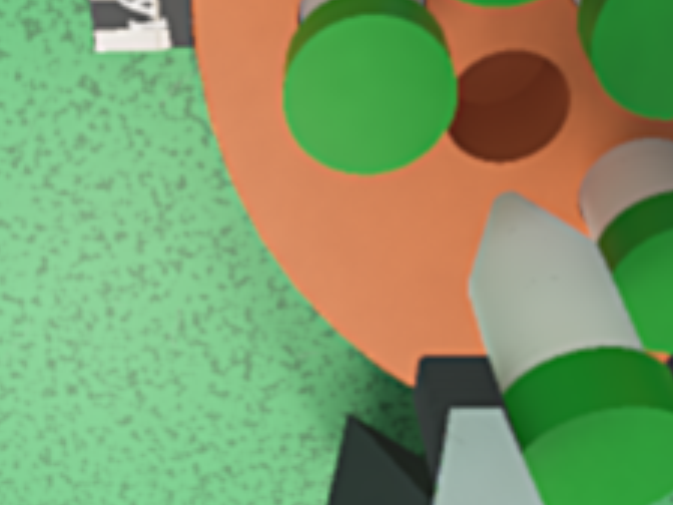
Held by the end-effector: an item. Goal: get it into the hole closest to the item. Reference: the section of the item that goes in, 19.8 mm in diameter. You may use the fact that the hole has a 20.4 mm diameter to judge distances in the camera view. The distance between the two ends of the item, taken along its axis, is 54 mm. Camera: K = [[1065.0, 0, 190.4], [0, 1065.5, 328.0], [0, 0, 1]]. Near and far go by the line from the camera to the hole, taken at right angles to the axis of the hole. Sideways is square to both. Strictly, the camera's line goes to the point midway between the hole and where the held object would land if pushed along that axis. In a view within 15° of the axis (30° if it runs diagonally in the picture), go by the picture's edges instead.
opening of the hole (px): x=506, y=108
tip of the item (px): x=507, y=203
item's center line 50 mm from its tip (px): x=597, y=446
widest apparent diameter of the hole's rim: 130 px
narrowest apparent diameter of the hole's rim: 109 px
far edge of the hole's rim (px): x=521, y=159
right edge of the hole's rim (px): x=569, y=87
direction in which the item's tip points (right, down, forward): [-0.02, -0.71, 0.70]
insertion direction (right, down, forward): [0.10, -0.60, 0.79]
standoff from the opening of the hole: 12.7 mm
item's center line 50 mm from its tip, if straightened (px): x=562, y=406
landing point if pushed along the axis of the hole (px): x=497, y=165
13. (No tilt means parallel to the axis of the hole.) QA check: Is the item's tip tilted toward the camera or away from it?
The tip is tilted 10° toward the camera.
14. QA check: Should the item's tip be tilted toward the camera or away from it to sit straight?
The tip should be tilted 10° away from the camera.
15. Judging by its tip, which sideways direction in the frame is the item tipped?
Left
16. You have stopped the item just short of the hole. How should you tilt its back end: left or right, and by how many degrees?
Left, 3°
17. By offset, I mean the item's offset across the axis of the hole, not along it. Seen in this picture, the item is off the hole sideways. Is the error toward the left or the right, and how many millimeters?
Toward the left, 4.0 mm
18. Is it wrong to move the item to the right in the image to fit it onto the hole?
No
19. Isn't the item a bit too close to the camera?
No
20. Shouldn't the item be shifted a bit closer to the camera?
Yes
